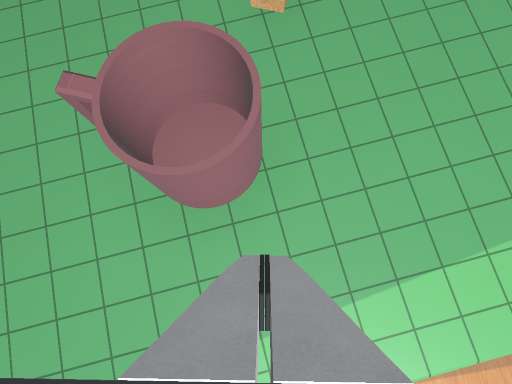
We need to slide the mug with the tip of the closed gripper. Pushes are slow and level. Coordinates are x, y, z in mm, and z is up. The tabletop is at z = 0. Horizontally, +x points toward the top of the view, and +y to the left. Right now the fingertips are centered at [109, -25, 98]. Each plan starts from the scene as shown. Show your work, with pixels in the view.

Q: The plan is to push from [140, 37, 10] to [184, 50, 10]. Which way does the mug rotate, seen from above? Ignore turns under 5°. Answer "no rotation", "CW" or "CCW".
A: Center of mass: [185, 130]
Path: [160, 217] to [144, 148]
Looking along the push, its line passes 30 mm left of the center of mass.
Pushing on the left turns it clockwise.
Answer: CW

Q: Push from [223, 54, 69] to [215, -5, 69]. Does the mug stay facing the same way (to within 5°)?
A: Center of mass: [185, 130]
Path: [101, 29] to [220, 41]
Looking along the push, its line passes 32 mm left of the center of mass.
Pushing on the left turns it clockwise.
Answer: No.

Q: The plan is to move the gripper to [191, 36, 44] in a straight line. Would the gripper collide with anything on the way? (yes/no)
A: Path of the gripper's tip: [264, 270] to [150, 112]
Height above the table: 98 mm to 44 mm
After 52 mm, a finger hits the mug at [186, 172].
Answer: yes
